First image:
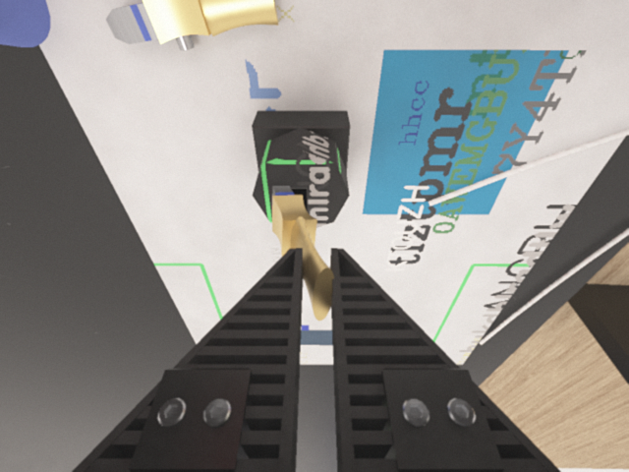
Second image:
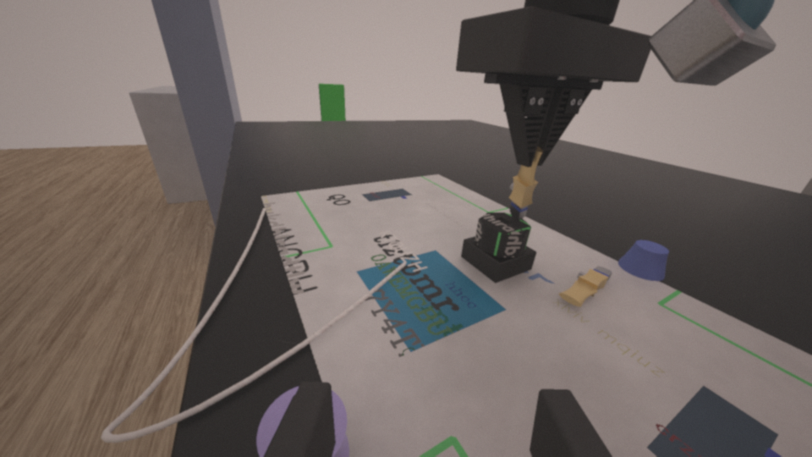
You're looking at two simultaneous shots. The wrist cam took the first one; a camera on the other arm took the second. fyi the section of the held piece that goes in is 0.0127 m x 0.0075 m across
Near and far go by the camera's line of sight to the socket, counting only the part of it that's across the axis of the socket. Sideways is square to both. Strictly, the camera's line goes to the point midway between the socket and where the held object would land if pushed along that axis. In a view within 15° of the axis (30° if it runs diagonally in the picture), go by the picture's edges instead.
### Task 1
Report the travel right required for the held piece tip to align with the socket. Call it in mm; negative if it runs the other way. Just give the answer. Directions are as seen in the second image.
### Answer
-10.3
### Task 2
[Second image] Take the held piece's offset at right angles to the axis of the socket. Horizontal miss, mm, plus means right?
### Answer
10.3 mm
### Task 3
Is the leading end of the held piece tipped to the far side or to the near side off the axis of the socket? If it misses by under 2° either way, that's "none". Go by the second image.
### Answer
far side
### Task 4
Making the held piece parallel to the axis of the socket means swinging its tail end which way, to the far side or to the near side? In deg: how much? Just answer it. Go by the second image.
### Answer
19° to the far side
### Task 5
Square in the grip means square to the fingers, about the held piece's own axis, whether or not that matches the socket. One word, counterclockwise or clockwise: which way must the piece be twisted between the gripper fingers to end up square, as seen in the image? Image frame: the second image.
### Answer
counterclockwise
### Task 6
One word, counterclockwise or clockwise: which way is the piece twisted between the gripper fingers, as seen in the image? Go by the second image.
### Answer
clockwise
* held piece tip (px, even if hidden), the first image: [278, 194]
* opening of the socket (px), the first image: [298, 201]
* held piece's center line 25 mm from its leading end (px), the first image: [288, 217]
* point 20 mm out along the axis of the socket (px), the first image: [296, 227]
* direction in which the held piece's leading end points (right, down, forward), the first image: [-0.27, -0.50, 0.82]
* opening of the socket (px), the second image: [503, 220]
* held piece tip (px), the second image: [516, 218]
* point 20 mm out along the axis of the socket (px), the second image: [508, 200]
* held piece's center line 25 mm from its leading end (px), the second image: [521, 197]
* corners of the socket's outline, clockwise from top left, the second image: [495, 218], [501, 216], [512, 222], [506, 223]
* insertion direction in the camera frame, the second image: [-0.05, 0.89, 0.46]
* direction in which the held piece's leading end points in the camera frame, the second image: [0.09, 0.71, 0.70]
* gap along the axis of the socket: 3.0 mm
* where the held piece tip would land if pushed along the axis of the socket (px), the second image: [515, 221]
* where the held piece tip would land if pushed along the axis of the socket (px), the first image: [279, 190]
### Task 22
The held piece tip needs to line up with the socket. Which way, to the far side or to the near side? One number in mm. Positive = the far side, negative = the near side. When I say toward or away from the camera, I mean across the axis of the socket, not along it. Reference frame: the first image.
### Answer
4.7
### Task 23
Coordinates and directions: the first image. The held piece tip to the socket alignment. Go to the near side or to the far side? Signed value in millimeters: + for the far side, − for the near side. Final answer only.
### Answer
4.7
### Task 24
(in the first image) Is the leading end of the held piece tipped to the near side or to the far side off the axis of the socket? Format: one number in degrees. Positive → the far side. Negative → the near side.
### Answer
14
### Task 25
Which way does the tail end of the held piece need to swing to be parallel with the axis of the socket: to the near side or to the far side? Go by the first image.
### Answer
far side
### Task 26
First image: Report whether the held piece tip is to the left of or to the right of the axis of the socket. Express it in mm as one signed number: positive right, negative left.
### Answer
-9.8
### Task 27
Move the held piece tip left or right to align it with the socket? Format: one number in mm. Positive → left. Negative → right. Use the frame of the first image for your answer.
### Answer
-9.8
